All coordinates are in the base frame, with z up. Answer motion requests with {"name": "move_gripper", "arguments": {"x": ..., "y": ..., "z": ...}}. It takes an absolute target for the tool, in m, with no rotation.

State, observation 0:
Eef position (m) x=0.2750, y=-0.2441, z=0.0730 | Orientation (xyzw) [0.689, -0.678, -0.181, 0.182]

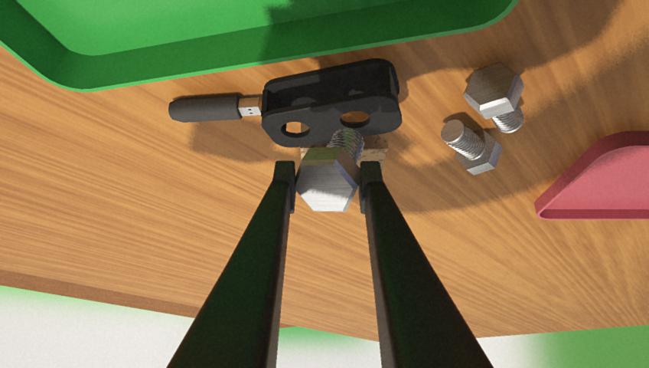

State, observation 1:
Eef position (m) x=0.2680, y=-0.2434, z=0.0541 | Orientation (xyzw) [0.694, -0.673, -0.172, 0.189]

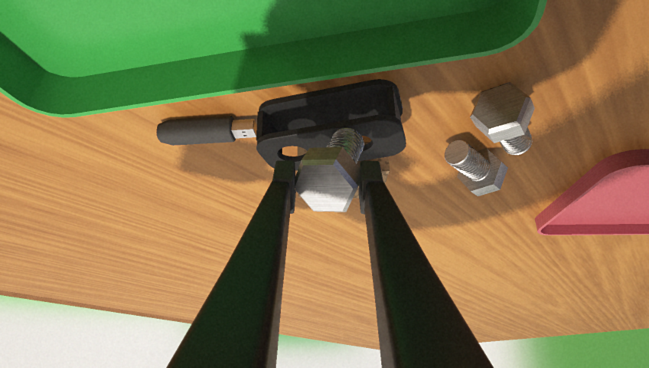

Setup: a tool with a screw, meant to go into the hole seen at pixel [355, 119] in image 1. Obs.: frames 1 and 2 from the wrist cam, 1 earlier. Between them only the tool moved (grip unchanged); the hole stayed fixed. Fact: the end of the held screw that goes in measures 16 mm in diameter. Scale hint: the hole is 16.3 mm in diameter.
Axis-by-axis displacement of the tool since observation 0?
x=-0.0070, y=0.0007, z=-0.0189

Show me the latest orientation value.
[0.694, -0.673, -0.172, 0.189]
